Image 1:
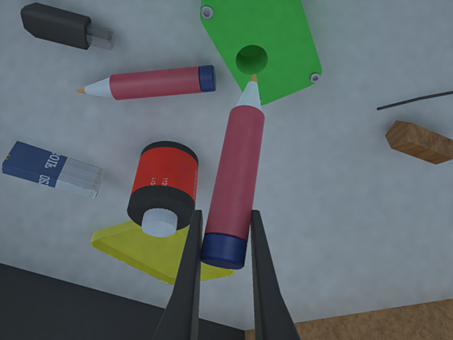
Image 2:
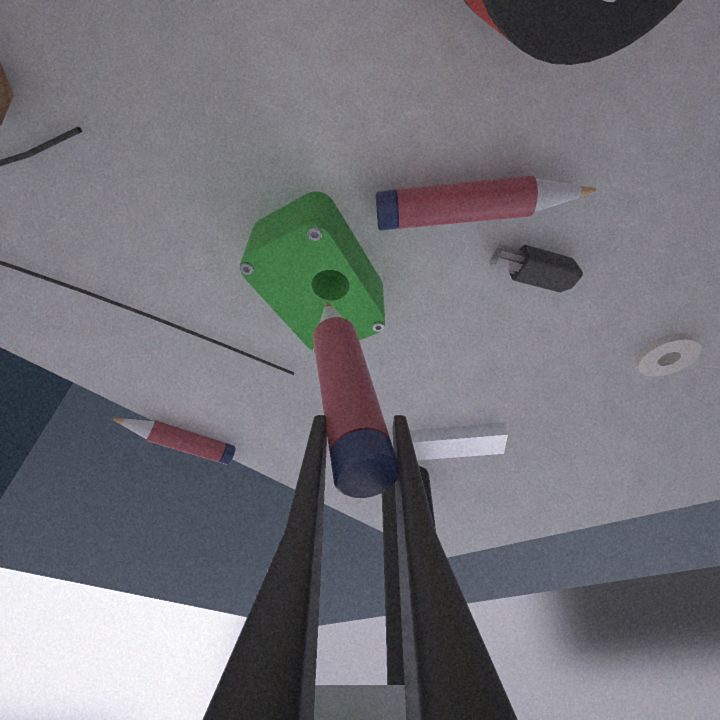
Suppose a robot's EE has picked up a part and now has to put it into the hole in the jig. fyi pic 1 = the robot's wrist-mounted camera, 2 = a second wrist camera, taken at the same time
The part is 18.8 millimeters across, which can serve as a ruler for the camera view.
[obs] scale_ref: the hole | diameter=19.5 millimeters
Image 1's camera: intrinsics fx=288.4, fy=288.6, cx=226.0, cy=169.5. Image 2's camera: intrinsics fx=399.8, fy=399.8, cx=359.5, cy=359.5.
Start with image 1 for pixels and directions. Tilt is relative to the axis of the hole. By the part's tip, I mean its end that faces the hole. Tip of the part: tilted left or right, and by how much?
Right by 11.8°
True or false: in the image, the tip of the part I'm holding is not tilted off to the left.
True
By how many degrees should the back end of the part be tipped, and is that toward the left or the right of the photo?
11.8°, toward the right.
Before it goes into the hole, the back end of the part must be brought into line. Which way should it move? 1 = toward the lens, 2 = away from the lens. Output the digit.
1
